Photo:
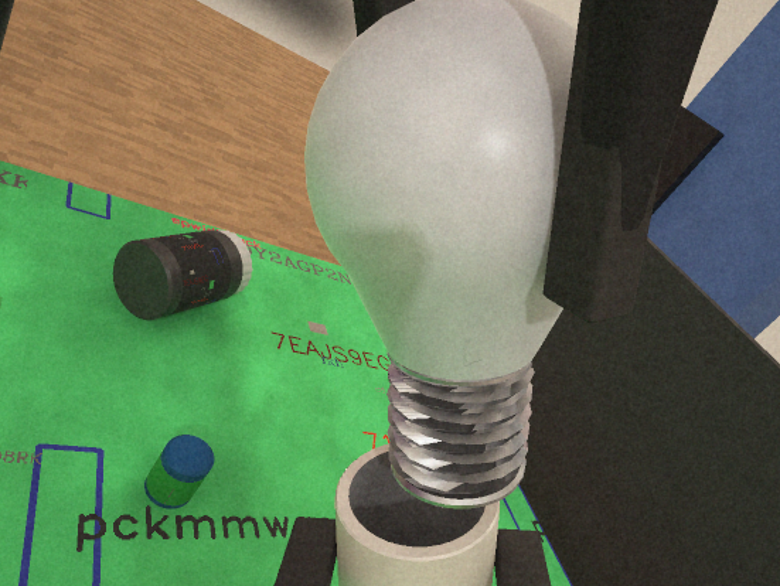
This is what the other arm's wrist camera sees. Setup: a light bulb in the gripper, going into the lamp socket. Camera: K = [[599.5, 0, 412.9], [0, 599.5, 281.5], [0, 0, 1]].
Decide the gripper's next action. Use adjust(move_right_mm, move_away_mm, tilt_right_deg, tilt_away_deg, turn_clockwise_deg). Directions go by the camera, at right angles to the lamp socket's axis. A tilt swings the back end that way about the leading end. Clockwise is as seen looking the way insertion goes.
adjust(-7.3, 0.3, 1, -2, 0)
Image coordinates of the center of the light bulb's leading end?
[456, 464]
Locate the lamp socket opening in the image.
[417, 491]
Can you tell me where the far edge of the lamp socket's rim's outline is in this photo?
[421, 447]
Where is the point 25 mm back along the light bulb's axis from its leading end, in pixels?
[460, 346]
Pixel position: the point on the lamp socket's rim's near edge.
[412, 546]
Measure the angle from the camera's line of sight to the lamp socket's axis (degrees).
47
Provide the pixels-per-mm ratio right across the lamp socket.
5.1
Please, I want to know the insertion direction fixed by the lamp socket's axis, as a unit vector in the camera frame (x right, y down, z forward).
[-0.02, 0.92, 0.40]
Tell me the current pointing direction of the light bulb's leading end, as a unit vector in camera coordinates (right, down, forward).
[0.00, 0.93, 0.37]
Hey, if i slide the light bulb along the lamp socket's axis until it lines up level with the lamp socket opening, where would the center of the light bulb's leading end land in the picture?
[454, 495]
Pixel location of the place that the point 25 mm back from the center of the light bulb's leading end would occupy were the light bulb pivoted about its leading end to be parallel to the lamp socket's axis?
[463, 348]
